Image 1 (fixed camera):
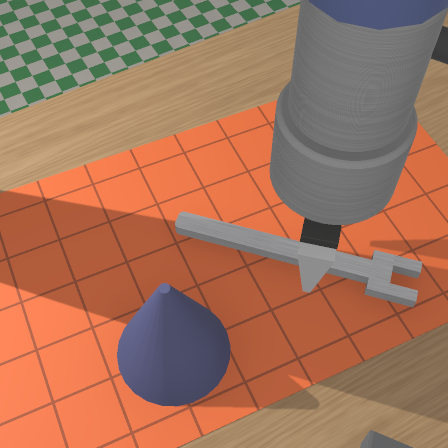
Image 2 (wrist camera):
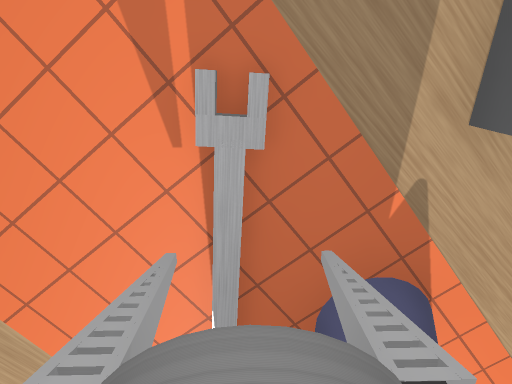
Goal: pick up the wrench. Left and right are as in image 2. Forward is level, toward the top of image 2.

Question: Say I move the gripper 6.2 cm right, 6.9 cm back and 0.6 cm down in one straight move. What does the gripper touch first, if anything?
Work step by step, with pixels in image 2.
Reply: Path of the gripper's tip: [249, 256] to [368, 362]
Height above the table: 3.7 cm to 3.1 cm
After 6.8 cm, a finger hits the cone at [401, 339].
Answer: The cone

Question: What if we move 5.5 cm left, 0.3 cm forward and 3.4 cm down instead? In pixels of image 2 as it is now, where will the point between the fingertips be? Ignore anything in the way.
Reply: [142, 218]
